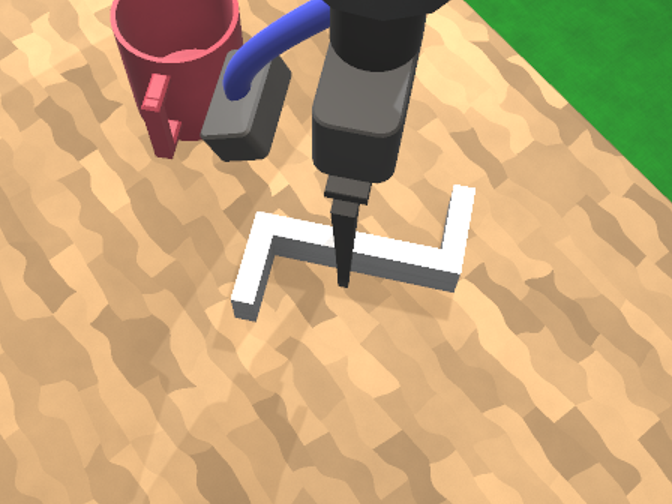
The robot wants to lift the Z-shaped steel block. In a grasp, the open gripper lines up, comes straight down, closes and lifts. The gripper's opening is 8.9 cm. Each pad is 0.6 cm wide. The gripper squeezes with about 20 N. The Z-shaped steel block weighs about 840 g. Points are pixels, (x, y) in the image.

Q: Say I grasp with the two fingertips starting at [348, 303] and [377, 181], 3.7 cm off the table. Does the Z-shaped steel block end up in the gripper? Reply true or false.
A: false
